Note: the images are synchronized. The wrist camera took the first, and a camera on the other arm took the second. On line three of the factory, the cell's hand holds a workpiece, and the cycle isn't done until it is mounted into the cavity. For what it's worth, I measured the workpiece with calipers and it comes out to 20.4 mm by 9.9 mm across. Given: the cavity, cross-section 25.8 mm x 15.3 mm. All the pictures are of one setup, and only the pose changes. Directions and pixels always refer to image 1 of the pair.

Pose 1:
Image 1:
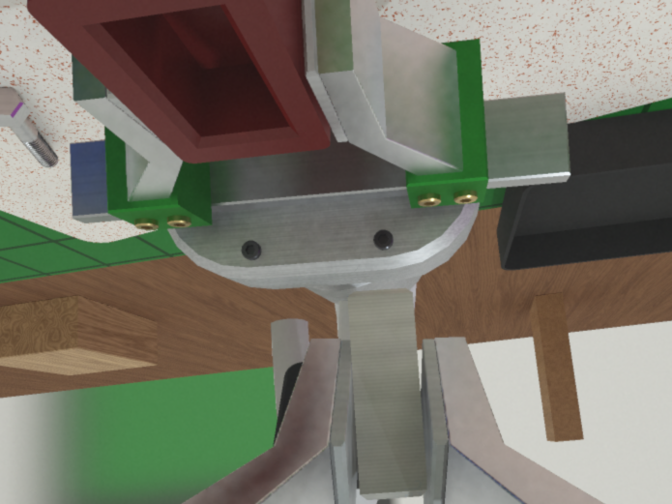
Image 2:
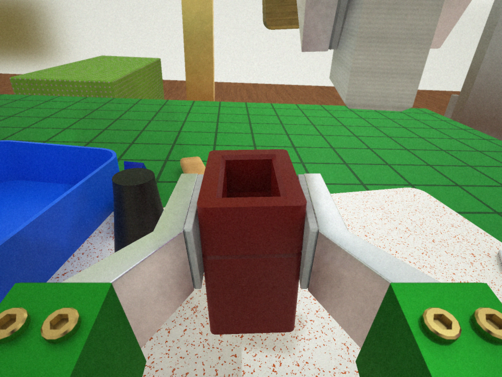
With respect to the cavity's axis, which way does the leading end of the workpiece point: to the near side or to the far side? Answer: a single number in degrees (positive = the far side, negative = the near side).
-2
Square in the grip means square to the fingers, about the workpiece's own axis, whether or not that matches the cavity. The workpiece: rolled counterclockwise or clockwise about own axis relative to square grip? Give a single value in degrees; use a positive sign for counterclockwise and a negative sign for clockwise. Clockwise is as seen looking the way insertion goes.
0
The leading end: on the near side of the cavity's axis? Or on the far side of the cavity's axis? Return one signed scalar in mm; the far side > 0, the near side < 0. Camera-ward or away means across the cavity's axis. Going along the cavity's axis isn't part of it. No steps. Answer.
17
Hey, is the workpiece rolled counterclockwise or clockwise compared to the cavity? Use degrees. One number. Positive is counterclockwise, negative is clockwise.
-8
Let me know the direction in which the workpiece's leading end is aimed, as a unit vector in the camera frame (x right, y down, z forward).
[-0.07, -0.99, 0.13]
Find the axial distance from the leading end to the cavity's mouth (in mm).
26 mm

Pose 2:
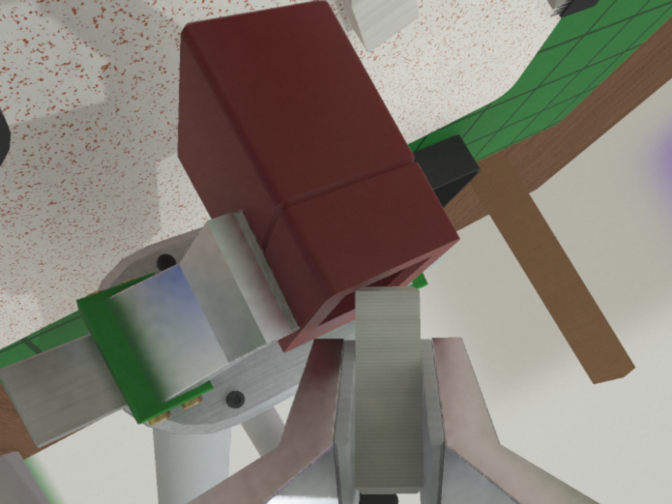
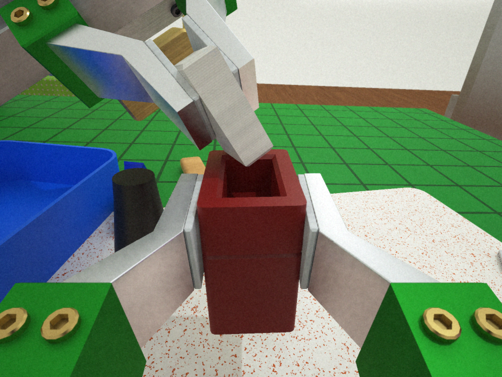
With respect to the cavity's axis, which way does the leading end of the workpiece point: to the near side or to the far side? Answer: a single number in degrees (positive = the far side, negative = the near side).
11
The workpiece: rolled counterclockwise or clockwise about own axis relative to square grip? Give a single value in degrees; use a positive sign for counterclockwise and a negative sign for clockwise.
0
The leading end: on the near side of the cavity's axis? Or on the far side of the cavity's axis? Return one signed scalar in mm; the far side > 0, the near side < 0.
-8
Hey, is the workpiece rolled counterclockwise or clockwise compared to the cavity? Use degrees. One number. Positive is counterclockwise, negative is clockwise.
22
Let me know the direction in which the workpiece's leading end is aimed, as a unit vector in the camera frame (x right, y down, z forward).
[-0.01, -0.98, 0.19]
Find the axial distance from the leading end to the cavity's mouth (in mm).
3 mm
